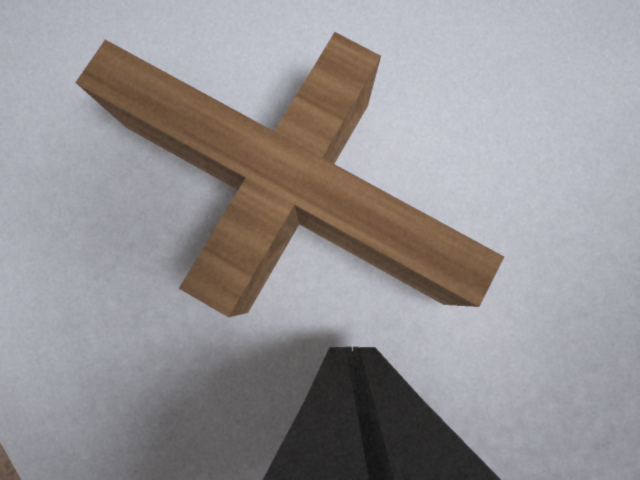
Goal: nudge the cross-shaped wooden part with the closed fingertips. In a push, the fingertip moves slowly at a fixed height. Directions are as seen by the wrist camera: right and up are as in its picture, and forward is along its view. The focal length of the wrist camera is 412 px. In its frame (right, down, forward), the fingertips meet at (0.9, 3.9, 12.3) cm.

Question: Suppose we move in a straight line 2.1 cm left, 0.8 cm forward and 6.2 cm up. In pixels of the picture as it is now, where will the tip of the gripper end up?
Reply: (281, 168)

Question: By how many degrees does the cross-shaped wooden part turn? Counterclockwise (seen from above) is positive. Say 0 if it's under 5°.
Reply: 0
